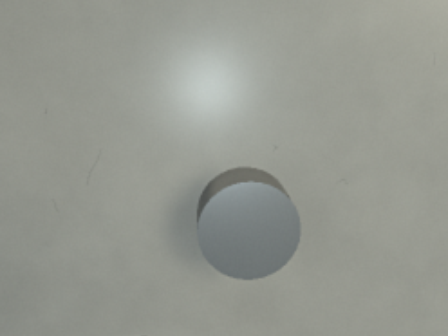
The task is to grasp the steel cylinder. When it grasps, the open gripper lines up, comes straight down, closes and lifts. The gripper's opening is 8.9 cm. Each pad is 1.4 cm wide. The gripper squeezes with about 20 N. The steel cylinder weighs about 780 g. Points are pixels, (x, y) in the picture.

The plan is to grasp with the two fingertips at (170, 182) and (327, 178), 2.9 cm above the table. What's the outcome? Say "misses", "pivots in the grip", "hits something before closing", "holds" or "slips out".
slips out
